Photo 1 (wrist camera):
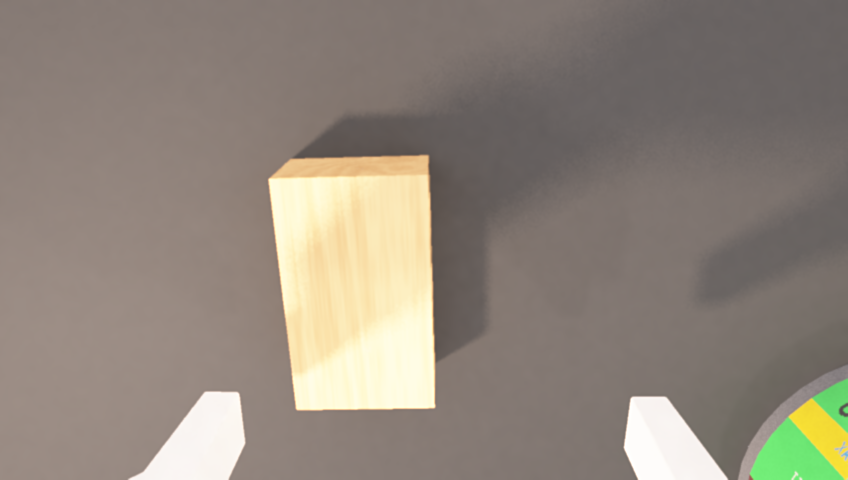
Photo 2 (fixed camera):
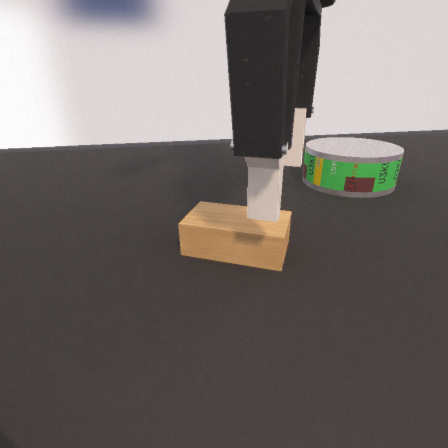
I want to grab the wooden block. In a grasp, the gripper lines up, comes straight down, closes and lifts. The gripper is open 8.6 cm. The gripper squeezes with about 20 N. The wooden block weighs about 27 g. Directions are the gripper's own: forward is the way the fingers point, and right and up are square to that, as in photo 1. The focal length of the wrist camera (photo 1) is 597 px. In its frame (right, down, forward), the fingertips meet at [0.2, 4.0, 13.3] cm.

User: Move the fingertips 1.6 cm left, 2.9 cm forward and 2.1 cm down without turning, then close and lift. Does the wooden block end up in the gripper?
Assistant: No.

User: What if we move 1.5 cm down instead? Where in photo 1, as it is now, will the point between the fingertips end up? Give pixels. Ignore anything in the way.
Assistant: [433, 477]
